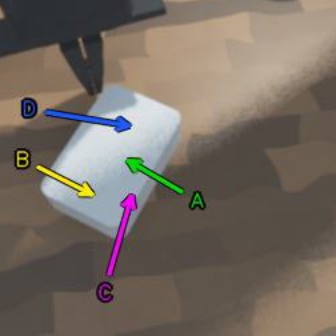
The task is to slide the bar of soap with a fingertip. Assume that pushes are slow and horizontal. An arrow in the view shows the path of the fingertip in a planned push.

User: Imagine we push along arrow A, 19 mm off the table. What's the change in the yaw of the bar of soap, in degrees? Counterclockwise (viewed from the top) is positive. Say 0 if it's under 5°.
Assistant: 0
